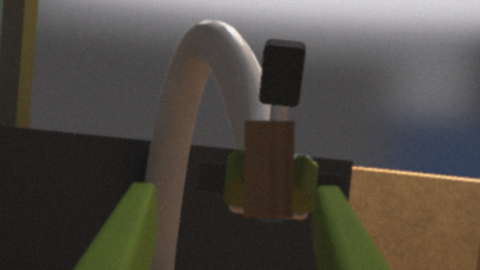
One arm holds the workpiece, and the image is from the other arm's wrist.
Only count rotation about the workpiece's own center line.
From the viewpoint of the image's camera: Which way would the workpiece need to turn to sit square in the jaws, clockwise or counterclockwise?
Clockwise
